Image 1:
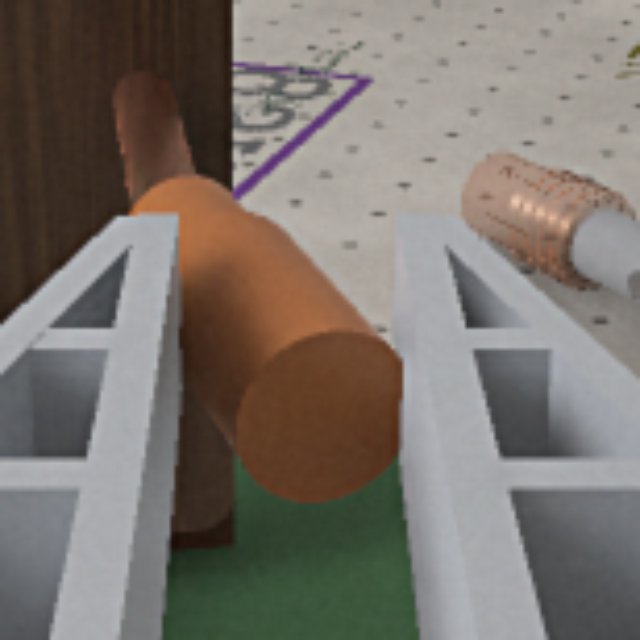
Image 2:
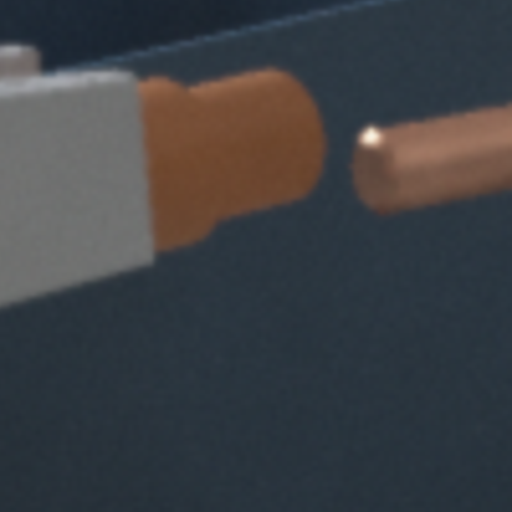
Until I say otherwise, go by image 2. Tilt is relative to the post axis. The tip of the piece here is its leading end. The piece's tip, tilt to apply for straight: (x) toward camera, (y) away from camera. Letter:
x
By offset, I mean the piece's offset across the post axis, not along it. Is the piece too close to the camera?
Yes.
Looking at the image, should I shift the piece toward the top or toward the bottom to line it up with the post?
Shift it toward the bottom of the image.
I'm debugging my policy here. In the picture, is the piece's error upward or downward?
Upward
